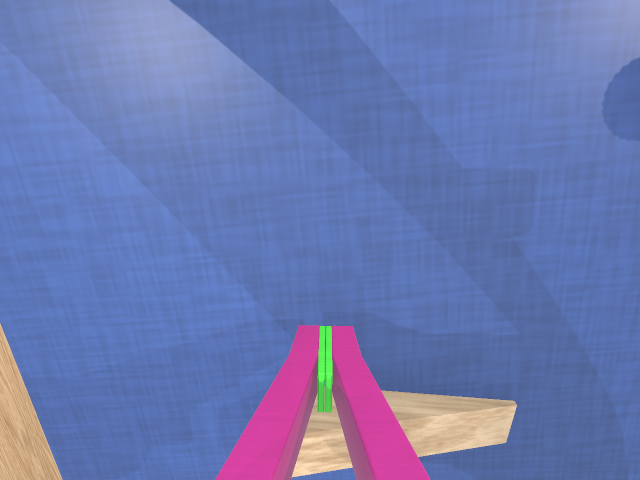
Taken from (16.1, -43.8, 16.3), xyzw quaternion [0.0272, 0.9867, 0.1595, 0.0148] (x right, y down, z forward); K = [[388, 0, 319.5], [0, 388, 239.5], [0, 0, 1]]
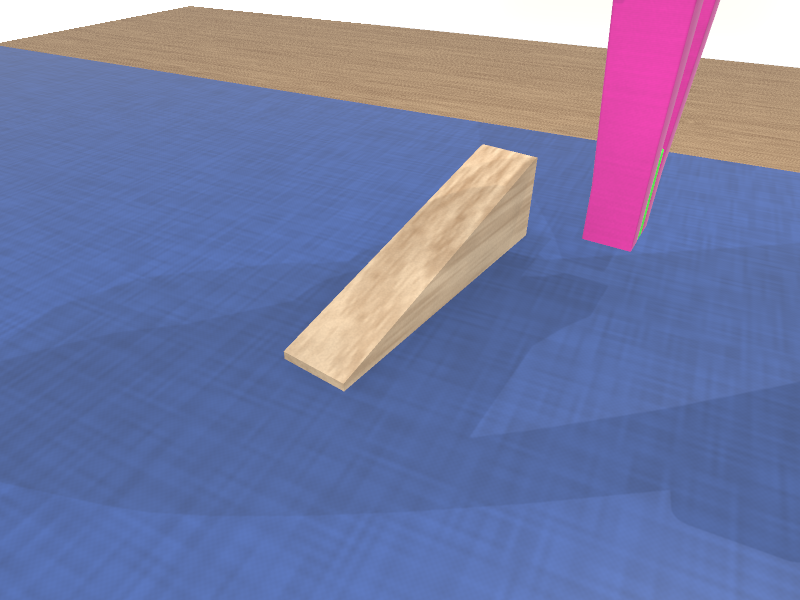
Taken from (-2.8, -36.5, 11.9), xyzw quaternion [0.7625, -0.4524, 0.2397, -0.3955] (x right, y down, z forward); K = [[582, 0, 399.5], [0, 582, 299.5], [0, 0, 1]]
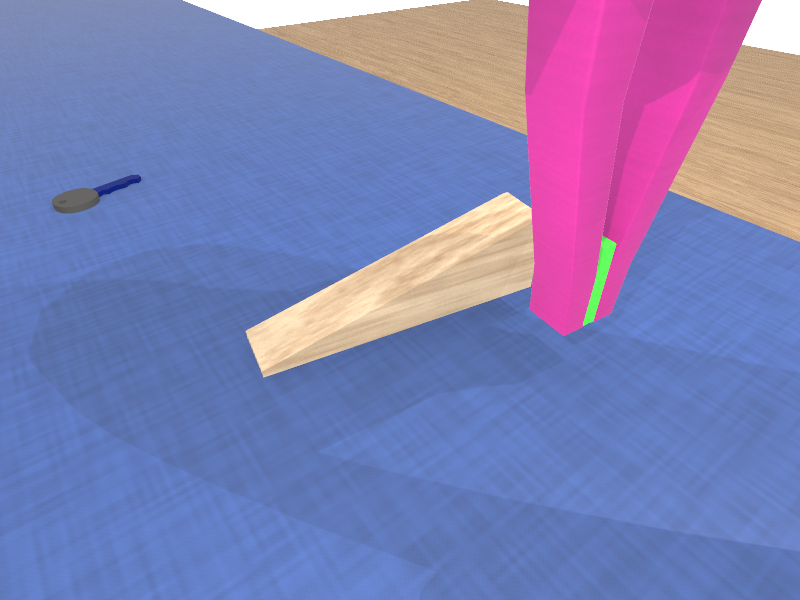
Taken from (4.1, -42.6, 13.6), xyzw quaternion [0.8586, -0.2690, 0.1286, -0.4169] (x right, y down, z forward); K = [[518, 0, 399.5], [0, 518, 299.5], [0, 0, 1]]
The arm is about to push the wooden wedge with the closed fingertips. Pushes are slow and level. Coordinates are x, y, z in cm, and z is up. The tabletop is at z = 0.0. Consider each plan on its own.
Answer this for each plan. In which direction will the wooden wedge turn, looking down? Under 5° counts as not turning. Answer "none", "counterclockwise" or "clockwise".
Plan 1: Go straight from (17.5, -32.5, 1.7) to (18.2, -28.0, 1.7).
counterclockwise
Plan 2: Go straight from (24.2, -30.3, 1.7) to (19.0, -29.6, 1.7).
none
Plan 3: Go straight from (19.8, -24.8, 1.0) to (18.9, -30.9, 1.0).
clockwise
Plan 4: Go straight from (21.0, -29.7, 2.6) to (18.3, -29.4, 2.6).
none
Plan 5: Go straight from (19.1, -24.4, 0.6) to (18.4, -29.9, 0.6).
clockwise
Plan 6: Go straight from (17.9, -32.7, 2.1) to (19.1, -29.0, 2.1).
counterclockwise
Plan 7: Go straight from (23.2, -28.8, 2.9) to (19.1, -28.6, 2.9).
none
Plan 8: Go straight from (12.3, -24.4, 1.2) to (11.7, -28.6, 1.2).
counterclockwise
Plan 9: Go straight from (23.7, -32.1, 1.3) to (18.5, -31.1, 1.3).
none
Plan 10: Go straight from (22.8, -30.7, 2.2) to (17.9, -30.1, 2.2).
none
